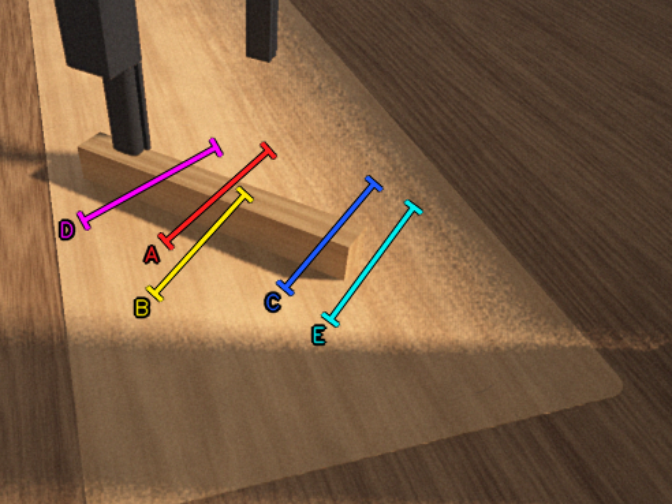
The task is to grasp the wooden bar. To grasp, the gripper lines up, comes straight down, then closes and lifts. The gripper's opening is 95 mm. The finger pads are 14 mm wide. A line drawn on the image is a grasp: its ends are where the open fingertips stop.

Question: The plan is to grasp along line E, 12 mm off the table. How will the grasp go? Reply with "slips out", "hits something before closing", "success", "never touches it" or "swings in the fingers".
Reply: never touches it
